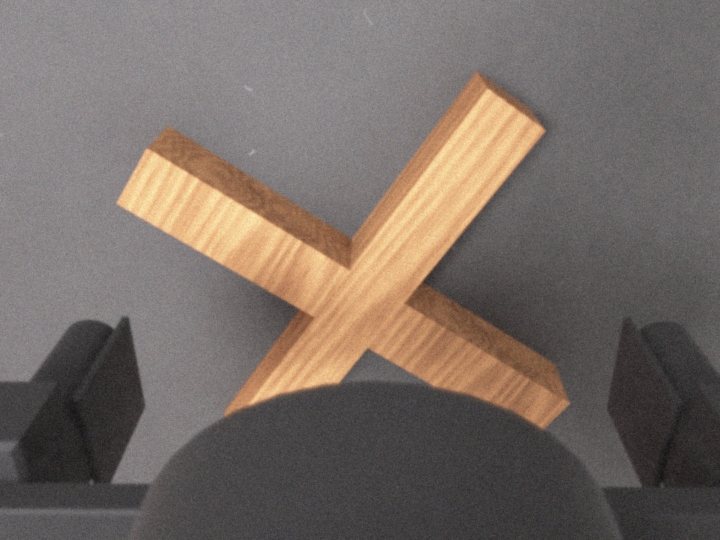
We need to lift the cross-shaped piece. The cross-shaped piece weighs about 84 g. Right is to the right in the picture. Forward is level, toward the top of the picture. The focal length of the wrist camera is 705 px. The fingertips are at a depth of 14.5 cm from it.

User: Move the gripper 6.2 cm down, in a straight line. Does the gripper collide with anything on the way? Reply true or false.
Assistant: false

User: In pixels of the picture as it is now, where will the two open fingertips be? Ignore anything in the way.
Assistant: (202, 236) and (547, 236)

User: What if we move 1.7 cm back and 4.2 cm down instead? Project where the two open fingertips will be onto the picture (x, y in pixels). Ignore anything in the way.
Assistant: (192, 324) and (557, 325)
